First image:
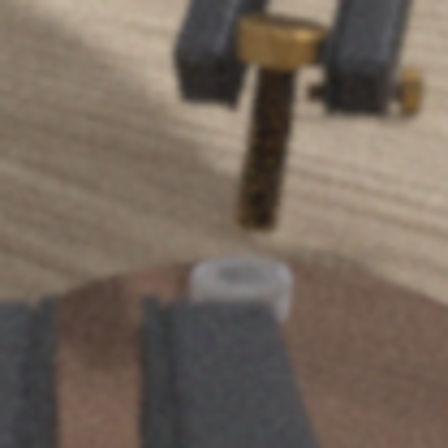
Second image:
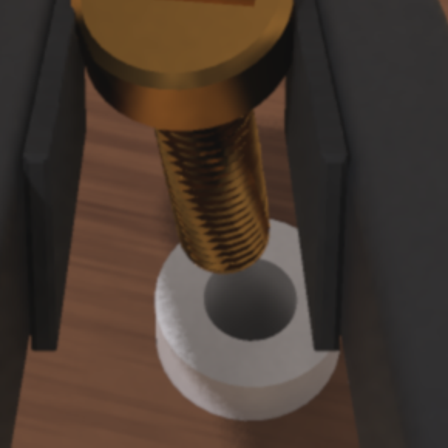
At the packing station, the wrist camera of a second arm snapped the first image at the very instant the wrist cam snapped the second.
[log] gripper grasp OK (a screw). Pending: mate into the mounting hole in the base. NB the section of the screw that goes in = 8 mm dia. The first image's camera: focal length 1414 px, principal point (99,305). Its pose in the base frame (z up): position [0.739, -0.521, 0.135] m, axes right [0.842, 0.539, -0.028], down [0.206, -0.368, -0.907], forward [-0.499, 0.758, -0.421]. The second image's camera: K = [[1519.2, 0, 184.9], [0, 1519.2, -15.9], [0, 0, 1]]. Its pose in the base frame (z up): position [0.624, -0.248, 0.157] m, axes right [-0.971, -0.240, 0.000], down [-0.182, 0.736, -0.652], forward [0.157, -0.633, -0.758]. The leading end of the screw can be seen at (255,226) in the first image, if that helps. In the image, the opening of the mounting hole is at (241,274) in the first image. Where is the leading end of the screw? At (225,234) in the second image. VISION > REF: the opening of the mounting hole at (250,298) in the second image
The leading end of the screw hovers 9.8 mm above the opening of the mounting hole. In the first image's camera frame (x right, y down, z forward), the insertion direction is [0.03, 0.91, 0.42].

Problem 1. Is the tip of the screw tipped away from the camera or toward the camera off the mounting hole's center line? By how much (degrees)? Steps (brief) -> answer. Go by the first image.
If it were straight, the screw would be seen about 68° from end-on
It's seen about 71° from end-on
Its upper end leans 71 - 68 = 3° away from the camera, so its tip points toward the camera
Answer: toward, 3°
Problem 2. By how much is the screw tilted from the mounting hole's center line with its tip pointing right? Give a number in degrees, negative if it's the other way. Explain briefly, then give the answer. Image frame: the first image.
Tip at (255,226)
30 mm back along its center line: (280,55)
If it were straight, that would be at (258,56)
The difference has a component of 21.7 px right
At about 6.12 px/mm, that's 21.7 / 6.12 = 3.5 mm
Its upper end leans asin(3.5 / 30) = 7° that way, so its tip points left
Answer: -7
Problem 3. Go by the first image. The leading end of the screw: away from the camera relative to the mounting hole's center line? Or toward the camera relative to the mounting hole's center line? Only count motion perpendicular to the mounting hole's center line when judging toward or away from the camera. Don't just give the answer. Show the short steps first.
The first image: tip at (255,226), mounting hole at (241,274)
The second image: tip at (225,234), mounting hole at (250,298)
Let g be the gap along the axis, d the offset away from the first image's camera, and s the offset to the right in the first image
s ≈ 2.2 mm
In the first image it looks 8.5 mm out along the axis: 0.92 g + 0.4 d = 8.5
In the second image it looks 5.2 mm out along the axis: 0.49 g - 0.83 d - 0.27 s = 5.2
Solving: g = 9.8 mm, d = -1.2 mm
Answer: toward
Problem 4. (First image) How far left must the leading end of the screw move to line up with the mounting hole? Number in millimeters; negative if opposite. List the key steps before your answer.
Tip at (255,226), mounting hole at (241,274)
Gap along the axis ≈ 9.8 mm
Pushed straight in, it lands at (254,277)
Its miss has a component of 12.7 px right
Scale that way ≈ 5.7 px/mm
Offset = 12.7 / 5.7 = 2.2 mm
Answer: 2.2
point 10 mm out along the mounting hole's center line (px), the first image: (242,222)
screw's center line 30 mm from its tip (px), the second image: (188,35)
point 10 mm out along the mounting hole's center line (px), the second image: (254,240)
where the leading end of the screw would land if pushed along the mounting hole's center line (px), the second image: (223,291)
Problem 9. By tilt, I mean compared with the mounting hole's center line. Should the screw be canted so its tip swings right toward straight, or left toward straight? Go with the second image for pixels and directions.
Left
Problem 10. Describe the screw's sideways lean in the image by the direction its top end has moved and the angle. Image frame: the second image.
Left, 6°
